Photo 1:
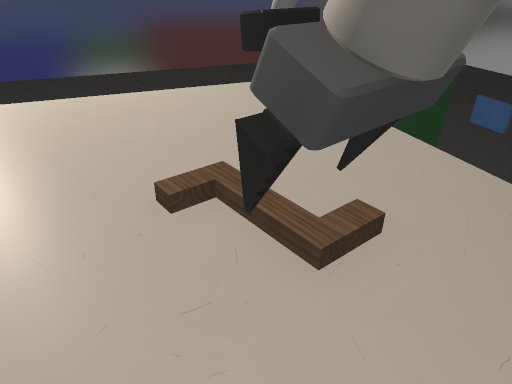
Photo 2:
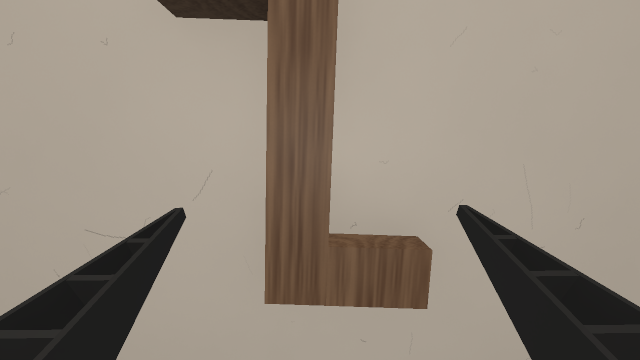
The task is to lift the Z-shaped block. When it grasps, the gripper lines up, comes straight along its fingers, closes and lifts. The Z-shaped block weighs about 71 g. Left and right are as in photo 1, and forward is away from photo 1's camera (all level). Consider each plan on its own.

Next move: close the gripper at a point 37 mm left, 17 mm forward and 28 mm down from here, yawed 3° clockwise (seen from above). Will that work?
Yes

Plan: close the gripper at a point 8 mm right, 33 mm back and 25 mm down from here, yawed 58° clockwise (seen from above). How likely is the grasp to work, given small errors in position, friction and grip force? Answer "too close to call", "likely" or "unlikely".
unlikely

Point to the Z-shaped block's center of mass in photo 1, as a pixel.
(262, 206)

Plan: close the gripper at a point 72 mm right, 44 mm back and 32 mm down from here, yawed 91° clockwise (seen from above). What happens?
A finger hits the Z-shaped block on the way in.

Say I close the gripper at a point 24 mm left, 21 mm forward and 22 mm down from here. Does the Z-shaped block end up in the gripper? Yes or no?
Yes

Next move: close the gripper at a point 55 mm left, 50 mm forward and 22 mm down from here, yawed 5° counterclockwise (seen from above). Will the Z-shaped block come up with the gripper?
Yes.
